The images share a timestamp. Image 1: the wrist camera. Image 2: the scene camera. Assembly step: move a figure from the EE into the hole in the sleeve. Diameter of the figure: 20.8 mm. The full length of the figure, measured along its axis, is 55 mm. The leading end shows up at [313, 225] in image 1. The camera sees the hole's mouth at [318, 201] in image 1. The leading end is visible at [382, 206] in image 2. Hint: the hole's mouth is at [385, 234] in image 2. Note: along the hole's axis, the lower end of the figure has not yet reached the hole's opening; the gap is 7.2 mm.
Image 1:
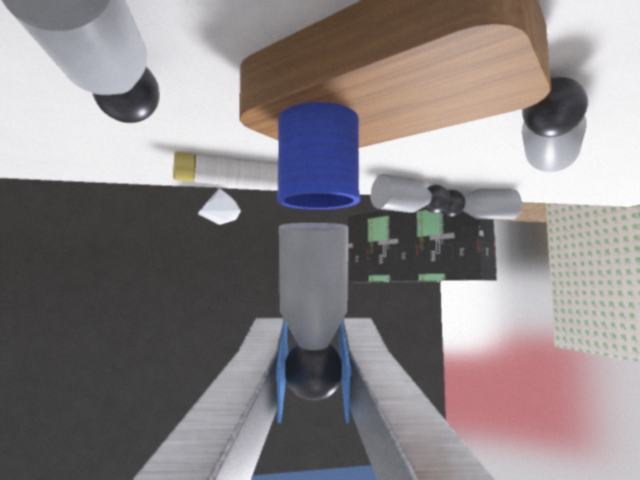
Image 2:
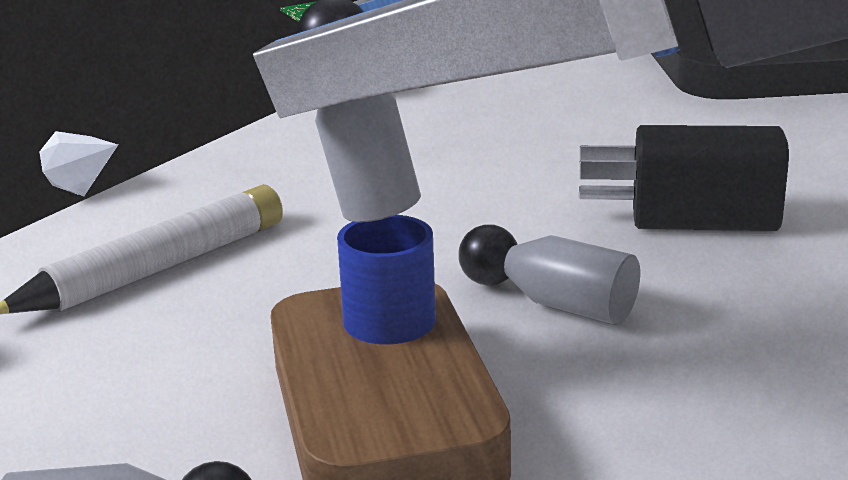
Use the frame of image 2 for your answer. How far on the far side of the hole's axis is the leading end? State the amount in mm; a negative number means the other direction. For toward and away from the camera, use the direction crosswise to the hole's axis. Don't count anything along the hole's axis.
+1.8

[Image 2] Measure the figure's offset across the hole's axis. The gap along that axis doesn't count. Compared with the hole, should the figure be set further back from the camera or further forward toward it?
Further forward

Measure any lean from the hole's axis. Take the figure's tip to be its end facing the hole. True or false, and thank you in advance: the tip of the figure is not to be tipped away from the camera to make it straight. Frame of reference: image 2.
False

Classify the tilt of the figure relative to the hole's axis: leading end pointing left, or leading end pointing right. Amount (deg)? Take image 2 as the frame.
Right, 12°

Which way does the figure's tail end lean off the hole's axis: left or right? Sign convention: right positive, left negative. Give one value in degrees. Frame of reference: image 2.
-12
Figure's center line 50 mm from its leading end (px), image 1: [313, 382]
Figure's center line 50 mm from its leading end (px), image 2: [329, 17]
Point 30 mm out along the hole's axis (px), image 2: [379, 126]
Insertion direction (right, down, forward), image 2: [0.03, 0.90, 0.44]
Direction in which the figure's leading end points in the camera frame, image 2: [0.24, 0.91, 0.34]
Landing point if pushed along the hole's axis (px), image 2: [383, 231]
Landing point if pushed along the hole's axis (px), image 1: [313, 202]
